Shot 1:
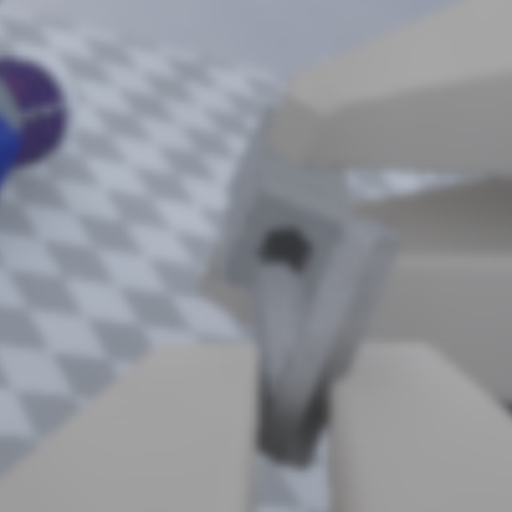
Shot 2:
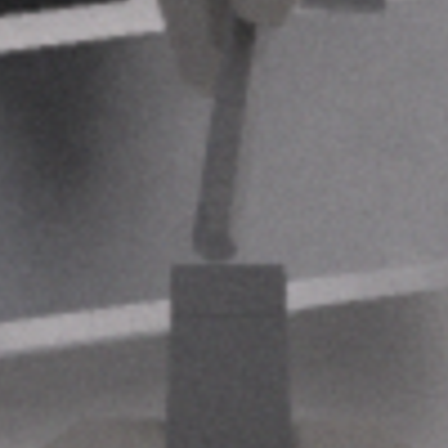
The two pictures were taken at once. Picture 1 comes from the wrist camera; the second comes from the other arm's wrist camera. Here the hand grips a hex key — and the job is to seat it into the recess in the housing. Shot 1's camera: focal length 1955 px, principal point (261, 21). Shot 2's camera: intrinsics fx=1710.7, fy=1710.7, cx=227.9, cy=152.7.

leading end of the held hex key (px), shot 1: (276, 285)
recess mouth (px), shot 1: (284, 252)
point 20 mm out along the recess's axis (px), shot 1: (283, 324)
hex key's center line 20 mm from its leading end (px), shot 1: (283, 342)
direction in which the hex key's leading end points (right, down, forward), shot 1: [-0.02, -0.09, 1.00]
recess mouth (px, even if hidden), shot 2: (228, 298)
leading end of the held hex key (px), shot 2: (215, 248)
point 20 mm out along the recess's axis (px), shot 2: (228, 149)
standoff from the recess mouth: 6.5 mm
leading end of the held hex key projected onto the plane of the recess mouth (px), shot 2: (215, 300)
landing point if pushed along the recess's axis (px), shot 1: (277, 263)

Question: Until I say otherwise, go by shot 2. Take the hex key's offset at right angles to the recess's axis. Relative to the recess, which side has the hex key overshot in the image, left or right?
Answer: Left

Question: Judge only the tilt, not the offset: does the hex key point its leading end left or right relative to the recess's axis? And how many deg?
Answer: 5 degrees left

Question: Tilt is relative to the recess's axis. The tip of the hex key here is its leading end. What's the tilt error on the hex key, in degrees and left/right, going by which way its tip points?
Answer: 5° left
